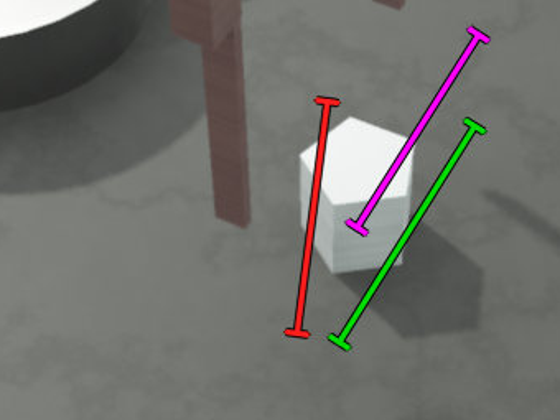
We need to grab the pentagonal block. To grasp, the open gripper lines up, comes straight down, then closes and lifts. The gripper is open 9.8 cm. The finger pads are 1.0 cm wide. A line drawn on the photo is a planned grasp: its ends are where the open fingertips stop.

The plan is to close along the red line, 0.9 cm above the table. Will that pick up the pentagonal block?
No.
